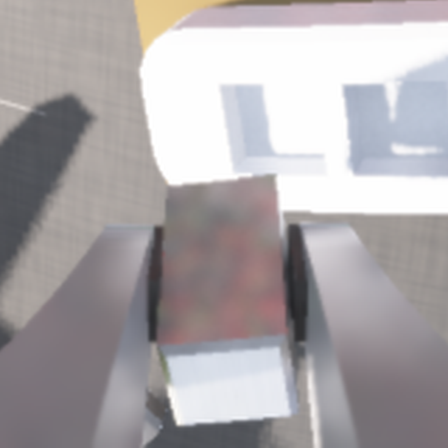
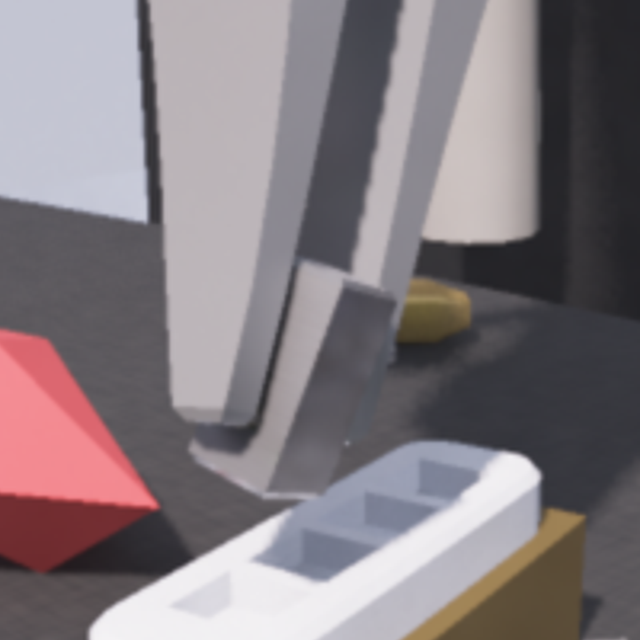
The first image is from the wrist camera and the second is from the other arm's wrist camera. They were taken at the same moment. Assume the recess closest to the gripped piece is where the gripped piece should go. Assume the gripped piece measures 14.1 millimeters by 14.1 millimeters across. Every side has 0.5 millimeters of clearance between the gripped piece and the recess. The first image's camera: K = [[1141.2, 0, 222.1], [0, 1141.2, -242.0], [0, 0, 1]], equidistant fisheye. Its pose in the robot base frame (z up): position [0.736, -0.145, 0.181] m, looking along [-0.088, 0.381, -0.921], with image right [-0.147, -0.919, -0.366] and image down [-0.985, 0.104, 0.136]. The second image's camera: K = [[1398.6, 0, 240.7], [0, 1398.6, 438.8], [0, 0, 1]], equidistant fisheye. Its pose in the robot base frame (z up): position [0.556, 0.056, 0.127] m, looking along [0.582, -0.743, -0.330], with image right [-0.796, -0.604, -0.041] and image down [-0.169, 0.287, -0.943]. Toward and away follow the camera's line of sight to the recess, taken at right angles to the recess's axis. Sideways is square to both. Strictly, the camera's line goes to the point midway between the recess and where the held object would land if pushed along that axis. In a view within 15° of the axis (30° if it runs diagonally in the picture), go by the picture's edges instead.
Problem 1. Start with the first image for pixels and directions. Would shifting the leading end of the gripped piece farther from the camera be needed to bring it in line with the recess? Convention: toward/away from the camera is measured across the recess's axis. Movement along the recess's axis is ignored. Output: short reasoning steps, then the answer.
The first image: tip at [228, 214], recess at [272, 130]
The second image: tip at [254, 479], recess at [240, 599]
Let g be the gap along the axis, d the offset away from the first image's camera, and s the offset to the right in the first image
s ≈ 2.3 mm
In the first image it looks 12.5 mm out along the axis: 0.54 g + 0.84 d - 0.01 s = 12.5
In the second image it looks 16.2 mm out along the axis: 0.9 g - 0.43 d + 0.08 s = 16.2
Solving: g = 19.1 mm, d = 2.7 mm
Answer: No
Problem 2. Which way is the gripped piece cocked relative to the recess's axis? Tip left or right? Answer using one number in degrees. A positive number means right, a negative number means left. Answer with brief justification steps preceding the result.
Tip at [228, 214]
30 mm back along its center line: [229, 384]
If it were straight, that would be at [129, 340]
The difference has a component of 106.1 px right
At about 8.97 px/mm, that's 106.1 / 8.97 = 11.8 mm
Its rear end leans asin(11.8 / 30) = 23° that way, so its tip points left
Answer: -23
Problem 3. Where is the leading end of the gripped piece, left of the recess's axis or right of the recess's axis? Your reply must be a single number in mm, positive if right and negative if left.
2.3
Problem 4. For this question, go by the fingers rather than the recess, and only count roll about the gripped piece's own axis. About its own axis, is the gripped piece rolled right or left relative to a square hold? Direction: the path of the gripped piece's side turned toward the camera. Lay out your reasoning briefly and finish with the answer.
Across its tip, its midline runs from [182, 218] to [274, 209]
Square in the fingers, that would run from [182, 214] to [275, 213]
So it's rolled about 7° left
Answer: Left
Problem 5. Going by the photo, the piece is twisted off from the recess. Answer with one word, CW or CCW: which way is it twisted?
CW
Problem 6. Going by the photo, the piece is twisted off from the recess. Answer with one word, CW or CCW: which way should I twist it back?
CCW
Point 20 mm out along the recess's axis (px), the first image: [222, 194]
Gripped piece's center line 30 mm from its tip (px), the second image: [331, 273]
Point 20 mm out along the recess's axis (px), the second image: [234, 469]
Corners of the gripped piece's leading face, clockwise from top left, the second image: [195, 460], [248, 464], [313, 498], [261, 497]
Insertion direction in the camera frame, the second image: [0.04, 0.94, 0.33]
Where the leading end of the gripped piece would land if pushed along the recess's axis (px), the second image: [259, 605]
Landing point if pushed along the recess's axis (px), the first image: [276, 151]
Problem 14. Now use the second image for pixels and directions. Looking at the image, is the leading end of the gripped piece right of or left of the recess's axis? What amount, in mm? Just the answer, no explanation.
Right, 2.8 mm
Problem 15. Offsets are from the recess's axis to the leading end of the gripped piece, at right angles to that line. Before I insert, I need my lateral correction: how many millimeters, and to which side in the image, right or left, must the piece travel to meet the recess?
2.8 mm, left
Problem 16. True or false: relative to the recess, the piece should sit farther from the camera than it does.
True
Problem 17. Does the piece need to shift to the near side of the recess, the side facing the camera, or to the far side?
far
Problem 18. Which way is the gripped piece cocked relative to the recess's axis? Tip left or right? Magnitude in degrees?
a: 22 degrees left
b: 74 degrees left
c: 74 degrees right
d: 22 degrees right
a
